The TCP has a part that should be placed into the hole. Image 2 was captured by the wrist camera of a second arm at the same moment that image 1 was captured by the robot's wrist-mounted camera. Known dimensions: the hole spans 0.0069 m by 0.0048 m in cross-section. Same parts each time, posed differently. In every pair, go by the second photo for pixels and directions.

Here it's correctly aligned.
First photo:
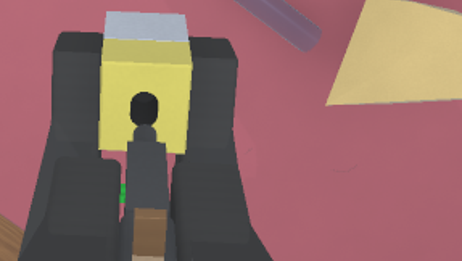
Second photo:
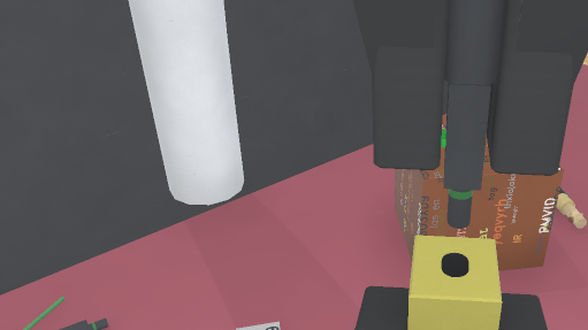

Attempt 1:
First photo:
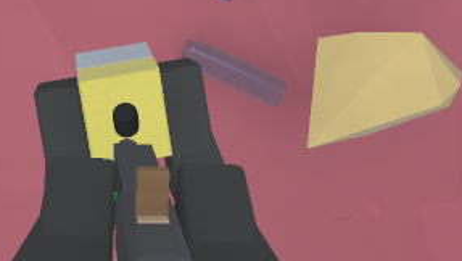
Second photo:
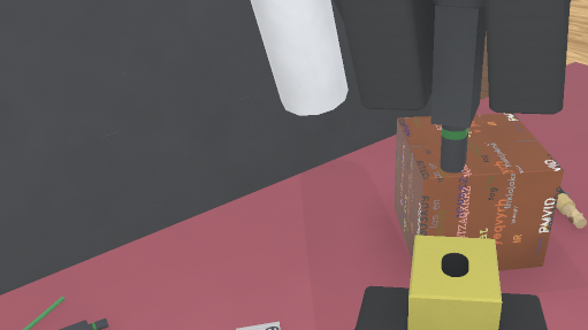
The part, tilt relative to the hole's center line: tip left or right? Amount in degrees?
0°
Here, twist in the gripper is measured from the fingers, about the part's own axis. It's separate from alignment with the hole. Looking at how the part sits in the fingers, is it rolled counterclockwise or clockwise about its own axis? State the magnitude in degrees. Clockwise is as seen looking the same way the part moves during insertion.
1° counterclockwise
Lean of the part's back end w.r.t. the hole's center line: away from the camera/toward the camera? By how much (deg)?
1° away
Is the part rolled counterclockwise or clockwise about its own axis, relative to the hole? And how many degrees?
11° clockwise
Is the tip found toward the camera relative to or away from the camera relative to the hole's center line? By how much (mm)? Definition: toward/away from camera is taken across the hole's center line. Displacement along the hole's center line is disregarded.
1 mm away
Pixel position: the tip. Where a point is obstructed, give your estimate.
x=453, y=164

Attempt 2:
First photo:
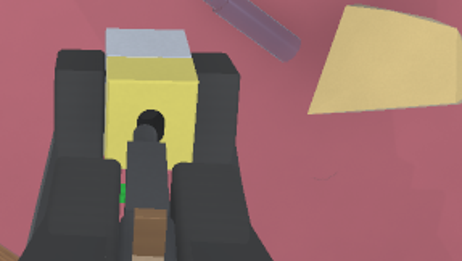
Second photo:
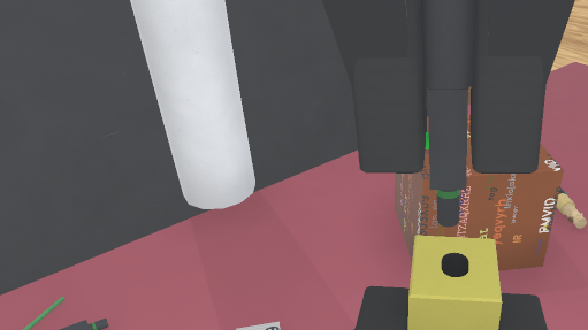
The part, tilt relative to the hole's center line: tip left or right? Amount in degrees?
3° right
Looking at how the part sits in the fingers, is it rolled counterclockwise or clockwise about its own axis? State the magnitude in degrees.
0°
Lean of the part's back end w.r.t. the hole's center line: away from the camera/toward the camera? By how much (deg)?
1° toward
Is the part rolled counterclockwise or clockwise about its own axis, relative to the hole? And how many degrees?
0°
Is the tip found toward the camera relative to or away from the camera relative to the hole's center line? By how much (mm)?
2 mm away
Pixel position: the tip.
x=448, y=217

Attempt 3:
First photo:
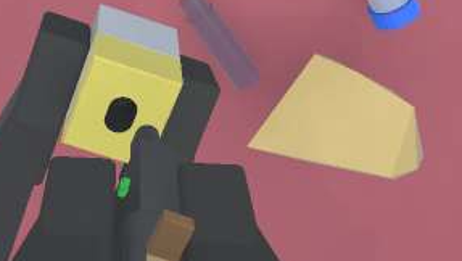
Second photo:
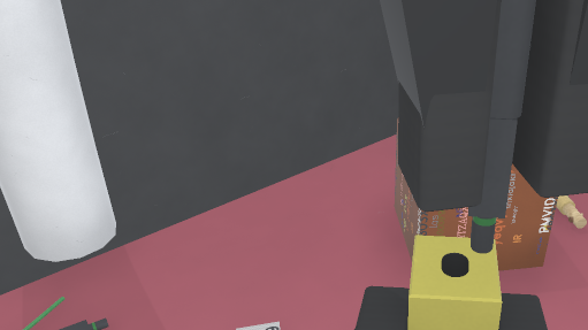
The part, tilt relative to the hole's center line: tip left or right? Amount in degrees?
0°
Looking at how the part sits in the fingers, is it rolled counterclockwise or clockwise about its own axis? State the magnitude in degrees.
19° clockwise
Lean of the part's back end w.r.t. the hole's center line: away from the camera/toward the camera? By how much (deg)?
0°
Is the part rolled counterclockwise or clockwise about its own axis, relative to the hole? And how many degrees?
2° clockwise
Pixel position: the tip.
x=481, y=243
